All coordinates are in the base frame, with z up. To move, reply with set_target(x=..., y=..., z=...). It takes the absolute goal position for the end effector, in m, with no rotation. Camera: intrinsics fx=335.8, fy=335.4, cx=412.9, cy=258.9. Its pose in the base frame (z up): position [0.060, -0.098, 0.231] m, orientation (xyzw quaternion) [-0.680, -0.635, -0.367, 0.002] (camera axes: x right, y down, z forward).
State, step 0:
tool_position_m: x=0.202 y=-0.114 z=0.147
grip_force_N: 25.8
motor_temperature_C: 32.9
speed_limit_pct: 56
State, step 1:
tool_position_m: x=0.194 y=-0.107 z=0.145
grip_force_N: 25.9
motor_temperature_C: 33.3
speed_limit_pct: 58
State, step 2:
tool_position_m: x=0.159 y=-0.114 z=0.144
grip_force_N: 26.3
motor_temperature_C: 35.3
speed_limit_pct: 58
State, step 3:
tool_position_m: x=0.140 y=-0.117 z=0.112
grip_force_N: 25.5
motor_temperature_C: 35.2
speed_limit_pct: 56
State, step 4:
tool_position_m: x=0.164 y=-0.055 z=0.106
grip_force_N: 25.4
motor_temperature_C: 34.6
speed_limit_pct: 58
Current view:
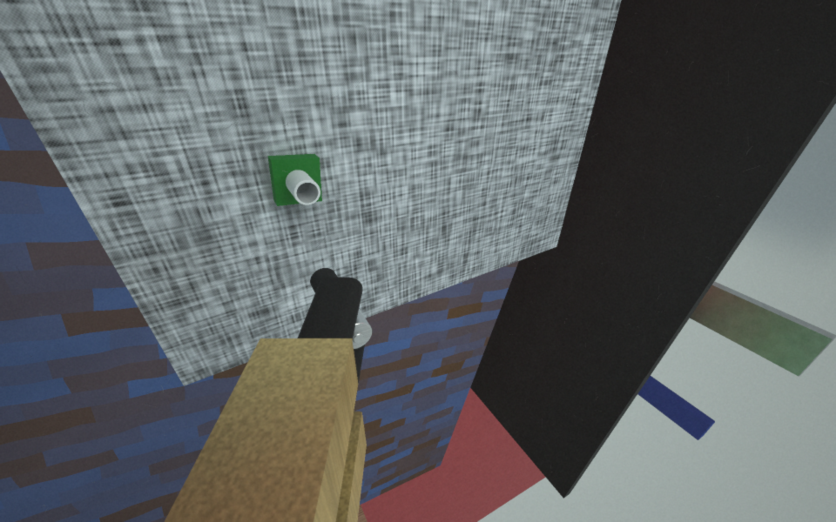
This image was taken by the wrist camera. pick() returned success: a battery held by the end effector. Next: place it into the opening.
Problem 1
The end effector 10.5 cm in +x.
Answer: set_target(x=0.269, y=-0.055, z=0.106)
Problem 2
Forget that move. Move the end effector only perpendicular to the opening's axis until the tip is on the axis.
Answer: set_target(x=0.141, y=-0.042, z=0.106)
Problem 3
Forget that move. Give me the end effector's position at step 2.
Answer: x=0.159 y=-0.114 z=0.144
